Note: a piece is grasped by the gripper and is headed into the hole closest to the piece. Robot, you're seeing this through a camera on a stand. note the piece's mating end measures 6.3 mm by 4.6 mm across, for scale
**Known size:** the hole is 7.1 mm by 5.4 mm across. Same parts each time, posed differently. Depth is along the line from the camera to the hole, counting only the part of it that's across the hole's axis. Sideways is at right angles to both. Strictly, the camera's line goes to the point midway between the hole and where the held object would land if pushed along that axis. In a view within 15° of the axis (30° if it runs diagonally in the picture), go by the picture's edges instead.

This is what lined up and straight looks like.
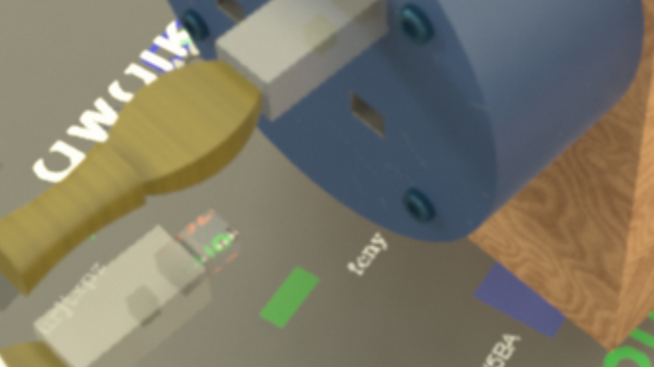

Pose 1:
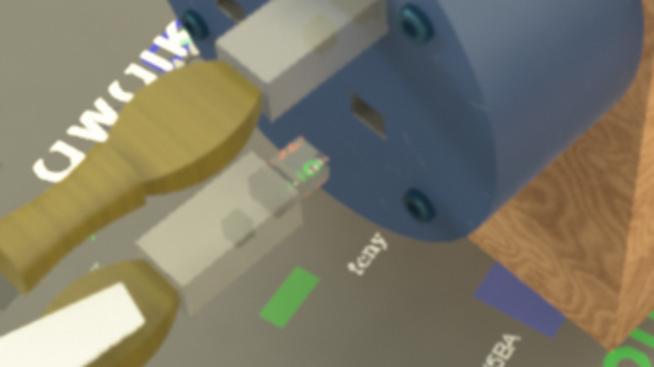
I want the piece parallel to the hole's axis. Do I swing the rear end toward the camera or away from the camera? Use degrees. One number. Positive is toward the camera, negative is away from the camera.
0
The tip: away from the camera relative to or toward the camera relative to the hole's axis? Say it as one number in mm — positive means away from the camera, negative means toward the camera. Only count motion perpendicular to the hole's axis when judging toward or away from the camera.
0.3
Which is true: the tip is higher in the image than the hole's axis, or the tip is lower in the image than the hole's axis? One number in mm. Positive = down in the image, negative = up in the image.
-0.1
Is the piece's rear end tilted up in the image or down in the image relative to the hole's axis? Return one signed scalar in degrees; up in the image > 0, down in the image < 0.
0
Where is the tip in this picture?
(315, 156)
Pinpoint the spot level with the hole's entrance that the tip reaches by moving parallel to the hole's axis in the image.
(366, 114)
